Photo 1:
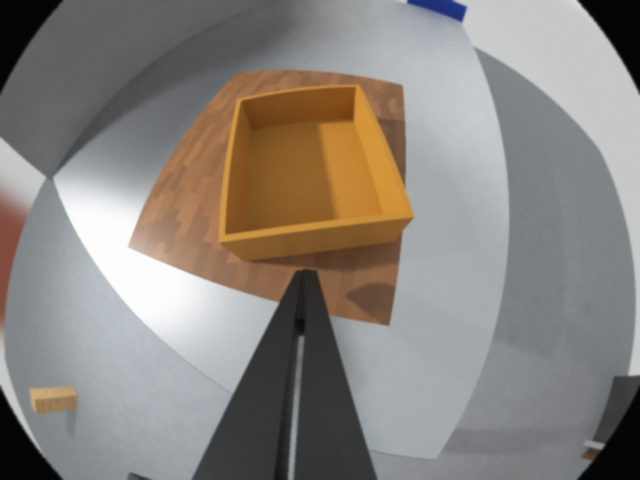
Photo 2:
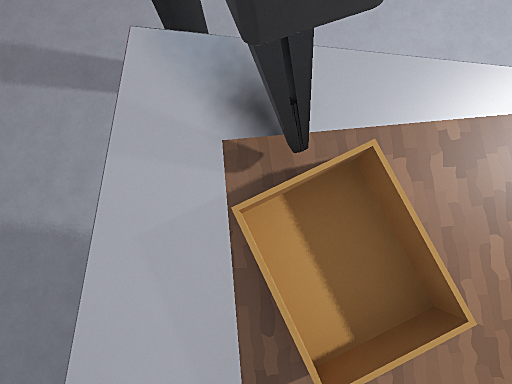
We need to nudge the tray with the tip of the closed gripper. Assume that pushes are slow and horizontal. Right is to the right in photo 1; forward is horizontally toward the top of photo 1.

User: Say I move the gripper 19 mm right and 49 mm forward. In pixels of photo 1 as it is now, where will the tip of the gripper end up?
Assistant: (337, 205)

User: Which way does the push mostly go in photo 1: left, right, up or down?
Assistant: up

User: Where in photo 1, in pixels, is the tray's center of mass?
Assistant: (307, 162)

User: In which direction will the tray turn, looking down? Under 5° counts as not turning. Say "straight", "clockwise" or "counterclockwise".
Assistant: counterclockwise

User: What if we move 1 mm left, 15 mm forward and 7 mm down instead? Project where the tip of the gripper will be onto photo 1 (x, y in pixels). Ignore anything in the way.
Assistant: (306, 256)

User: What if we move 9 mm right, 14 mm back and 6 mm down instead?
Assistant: (322, 301)

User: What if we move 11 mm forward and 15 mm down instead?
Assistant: (308, 265)

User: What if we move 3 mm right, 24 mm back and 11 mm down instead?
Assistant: (312, 317)

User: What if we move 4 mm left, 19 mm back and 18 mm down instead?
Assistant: (303, 309)
